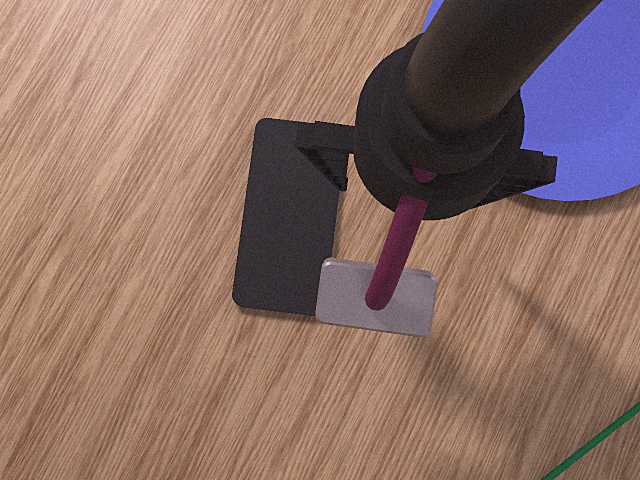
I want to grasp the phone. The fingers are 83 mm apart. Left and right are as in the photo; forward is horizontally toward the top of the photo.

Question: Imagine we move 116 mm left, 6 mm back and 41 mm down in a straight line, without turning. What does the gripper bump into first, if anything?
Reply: Nothing
